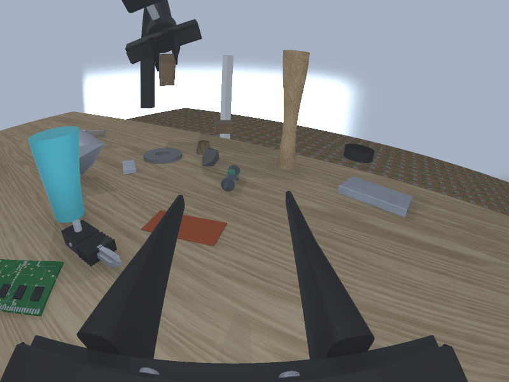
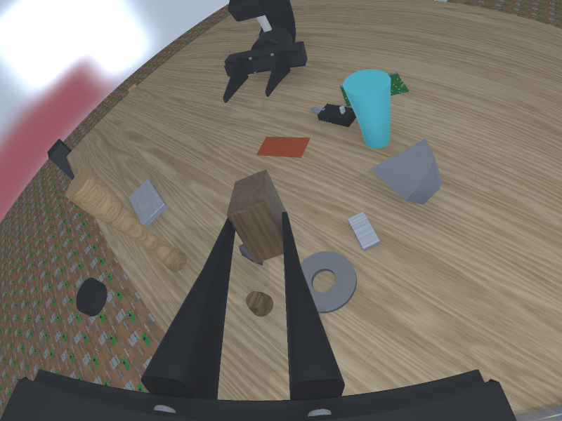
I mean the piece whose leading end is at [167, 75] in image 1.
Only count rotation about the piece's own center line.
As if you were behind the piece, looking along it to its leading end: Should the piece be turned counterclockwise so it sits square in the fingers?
No

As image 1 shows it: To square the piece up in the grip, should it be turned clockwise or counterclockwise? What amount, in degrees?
Counterclockwise, 21 deg

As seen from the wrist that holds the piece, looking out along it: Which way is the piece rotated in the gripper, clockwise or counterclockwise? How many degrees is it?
Counterclockwise, 21 deg
